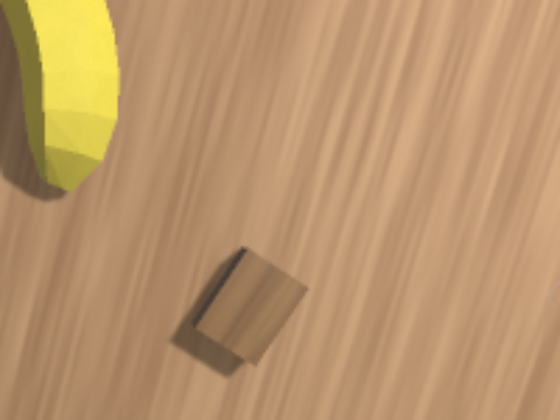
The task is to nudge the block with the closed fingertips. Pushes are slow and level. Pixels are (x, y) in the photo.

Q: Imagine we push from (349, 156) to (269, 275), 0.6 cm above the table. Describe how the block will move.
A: It slides along with almost no turn.
